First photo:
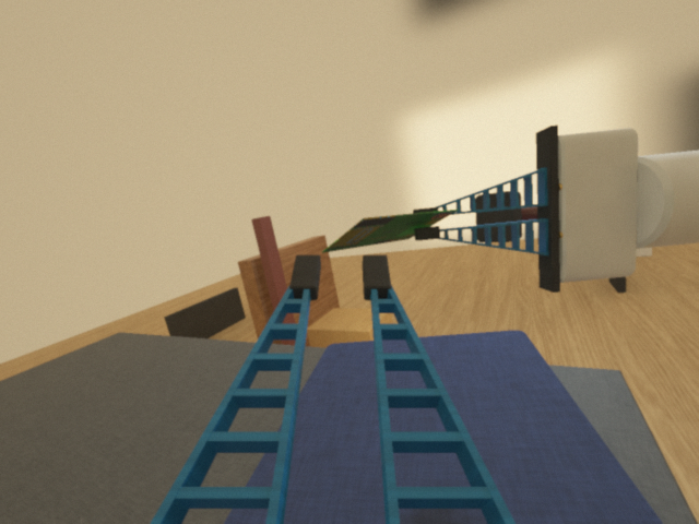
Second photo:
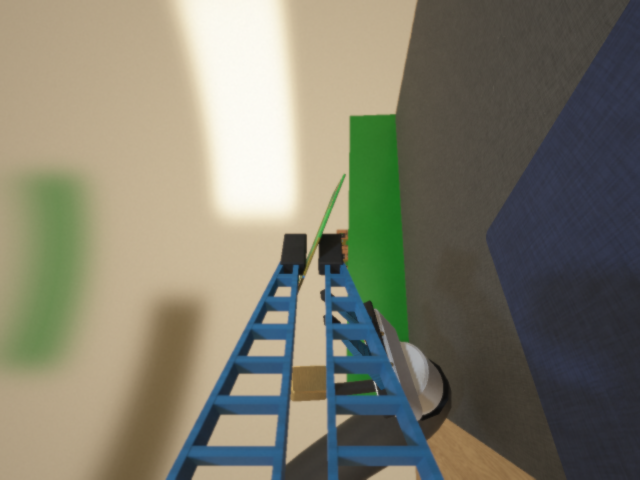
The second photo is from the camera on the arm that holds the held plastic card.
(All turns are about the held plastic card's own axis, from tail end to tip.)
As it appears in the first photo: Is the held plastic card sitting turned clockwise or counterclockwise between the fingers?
Counterclockwise
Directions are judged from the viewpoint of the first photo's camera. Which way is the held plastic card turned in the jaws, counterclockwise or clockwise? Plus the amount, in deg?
22 degrees counterclockwise
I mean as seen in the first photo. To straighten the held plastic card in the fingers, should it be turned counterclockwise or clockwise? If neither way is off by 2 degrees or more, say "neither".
Clockwise
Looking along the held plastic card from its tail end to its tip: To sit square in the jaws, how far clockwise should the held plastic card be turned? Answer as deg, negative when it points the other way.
-22
